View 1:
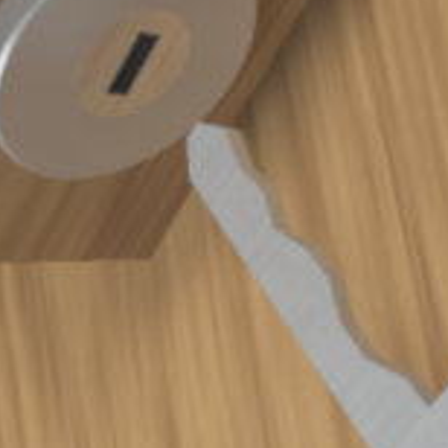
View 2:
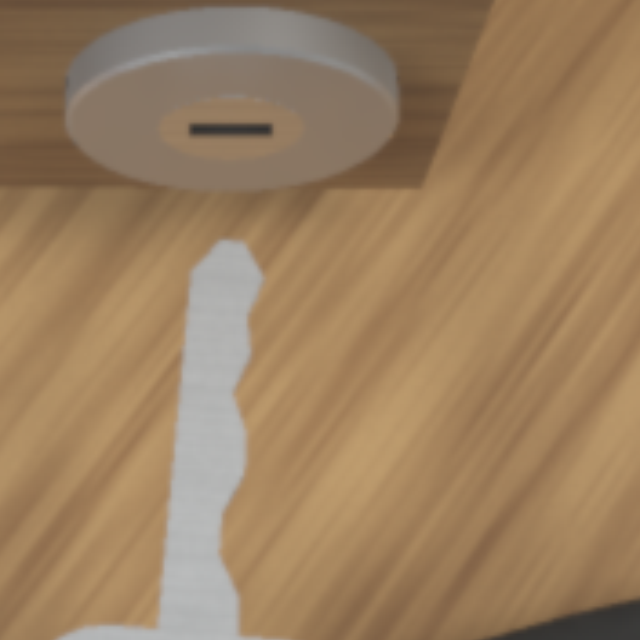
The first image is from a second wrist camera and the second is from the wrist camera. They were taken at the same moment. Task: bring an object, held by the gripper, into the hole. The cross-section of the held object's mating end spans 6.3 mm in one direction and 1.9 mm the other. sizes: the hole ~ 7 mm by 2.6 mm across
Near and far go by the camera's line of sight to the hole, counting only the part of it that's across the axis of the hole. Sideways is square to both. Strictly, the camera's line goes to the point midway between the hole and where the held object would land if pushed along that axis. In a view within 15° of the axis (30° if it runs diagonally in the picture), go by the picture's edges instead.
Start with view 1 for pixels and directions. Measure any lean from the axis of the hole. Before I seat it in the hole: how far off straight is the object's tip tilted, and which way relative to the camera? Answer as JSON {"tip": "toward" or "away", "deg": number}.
{"tip": "toward", "deg": 2.8}
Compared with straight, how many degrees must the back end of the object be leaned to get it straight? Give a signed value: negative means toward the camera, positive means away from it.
-2.8°
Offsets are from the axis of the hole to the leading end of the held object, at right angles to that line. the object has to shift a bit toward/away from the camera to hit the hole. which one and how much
toward, 1 mm
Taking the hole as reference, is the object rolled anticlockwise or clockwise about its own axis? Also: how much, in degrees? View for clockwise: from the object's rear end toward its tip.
0.0°
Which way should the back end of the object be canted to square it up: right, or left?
It should be canted right.
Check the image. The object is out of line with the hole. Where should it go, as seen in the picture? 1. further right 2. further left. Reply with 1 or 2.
2
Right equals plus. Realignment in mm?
-1 mm
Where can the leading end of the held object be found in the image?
(199, 131)
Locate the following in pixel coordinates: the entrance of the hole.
(133, 64)
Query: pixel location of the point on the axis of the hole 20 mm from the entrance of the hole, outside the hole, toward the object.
(251, 206)
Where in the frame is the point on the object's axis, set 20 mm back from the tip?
(322, 305)
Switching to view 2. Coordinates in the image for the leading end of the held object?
(231, 244)
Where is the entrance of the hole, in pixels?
(231, 129)
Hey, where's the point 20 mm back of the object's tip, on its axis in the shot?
(211, 479)
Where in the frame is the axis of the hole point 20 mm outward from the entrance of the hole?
(232, 356)
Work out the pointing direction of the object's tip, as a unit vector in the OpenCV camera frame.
[0.09, -0.95, 0.28]
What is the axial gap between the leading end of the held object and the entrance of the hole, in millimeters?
10
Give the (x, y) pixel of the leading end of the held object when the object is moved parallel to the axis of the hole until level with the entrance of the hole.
(231, 136)
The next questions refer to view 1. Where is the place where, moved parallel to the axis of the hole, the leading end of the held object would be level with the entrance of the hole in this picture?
(144, 65)
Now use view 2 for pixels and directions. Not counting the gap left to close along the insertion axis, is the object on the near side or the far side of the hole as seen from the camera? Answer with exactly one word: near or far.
far
